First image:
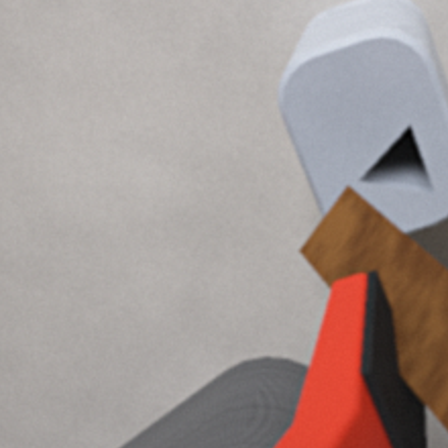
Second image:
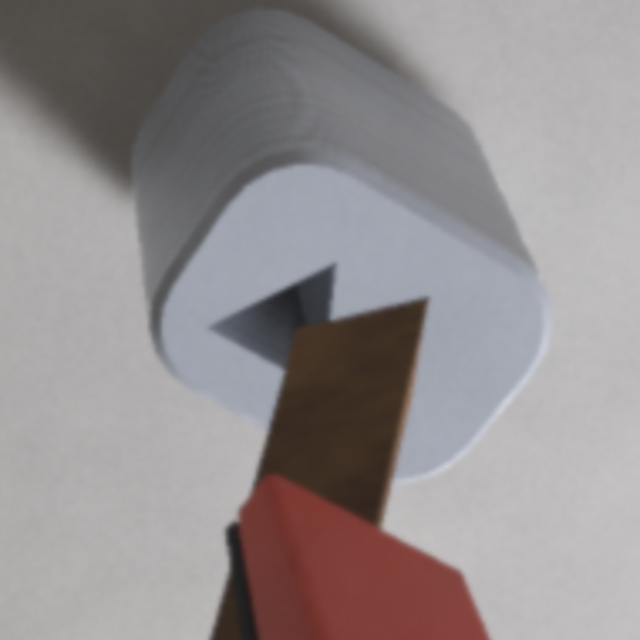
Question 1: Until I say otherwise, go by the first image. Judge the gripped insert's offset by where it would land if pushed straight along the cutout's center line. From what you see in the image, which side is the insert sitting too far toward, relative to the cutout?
The left

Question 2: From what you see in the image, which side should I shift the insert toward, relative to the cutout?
The right

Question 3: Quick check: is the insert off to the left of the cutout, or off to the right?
It's off to the left.

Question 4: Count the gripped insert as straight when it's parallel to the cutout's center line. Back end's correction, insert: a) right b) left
b

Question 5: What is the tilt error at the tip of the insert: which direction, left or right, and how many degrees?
Left, 23°

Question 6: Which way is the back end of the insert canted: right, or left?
It's canted right.

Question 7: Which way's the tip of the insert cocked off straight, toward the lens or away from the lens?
Away

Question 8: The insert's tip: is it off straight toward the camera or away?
Away, by 5°.

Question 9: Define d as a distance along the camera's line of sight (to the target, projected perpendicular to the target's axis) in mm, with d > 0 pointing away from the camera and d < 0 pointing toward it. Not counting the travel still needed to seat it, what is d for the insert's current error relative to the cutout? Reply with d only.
3.7

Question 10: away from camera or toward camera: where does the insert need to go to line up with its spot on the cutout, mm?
toward camera, 3.7 mm

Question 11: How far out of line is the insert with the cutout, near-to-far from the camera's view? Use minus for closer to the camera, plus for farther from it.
+3.7 mm
